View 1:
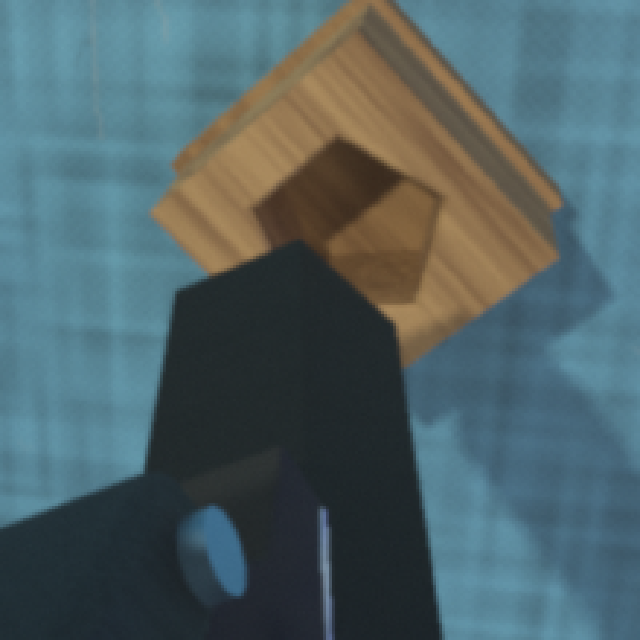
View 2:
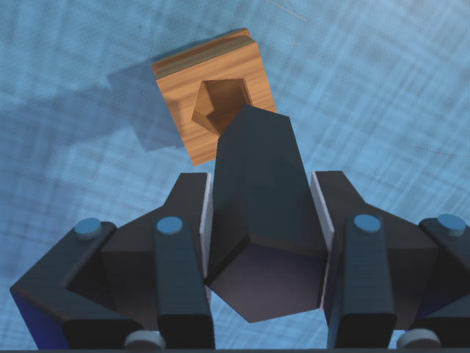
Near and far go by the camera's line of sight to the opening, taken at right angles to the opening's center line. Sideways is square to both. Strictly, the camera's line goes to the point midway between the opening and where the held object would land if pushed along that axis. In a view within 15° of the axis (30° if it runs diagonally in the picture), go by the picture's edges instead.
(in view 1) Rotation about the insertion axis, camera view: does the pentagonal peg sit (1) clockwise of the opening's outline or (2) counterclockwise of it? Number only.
1
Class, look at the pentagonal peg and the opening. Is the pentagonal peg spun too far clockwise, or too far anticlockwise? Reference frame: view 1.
clockwise
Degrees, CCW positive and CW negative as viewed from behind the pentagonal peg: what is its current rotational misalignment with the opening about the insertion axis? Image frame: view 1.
-17.1°
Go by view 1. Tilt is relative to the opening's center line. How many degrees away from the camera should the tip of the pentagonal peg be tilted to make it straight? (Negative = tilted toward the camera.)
5.2°
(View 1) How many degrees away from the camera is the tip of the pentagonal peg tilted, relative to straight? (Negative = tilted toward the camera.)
-5.2°
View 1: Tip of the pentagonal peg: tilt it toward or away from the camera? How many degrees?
Away, 5.2°
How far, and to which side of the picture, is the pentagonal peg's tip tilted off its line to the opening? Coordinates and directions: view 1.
9.7° to the left
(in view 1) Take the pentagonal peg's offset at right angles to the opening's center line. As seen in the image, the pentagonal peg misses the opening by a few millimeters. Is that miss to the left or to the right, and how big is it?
To the left, 5.4 mm
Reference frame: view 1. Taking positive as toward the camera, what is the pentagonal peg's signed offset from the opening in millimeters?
+3.4 mm
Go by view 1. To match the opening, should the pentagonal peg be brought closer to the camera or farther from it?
Farther
